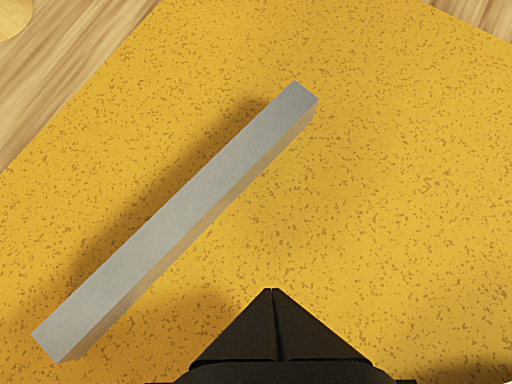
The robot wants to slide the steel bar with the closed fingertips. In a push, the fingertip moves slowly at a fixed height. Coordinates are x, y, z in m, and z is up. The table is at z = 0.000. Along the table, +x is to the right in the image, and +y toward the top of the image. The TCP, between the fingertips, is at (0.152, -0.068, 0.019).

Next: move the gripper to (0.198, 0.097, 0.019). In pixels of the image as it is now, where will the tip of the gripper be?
(343, 16)

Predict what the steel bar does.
It slides along with almost no turn.

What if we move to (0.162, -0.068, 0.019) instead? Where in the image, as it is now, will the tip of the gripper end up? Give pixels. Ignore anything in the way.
(293, 302)

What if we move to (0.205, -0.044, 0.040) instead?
(395, 244)
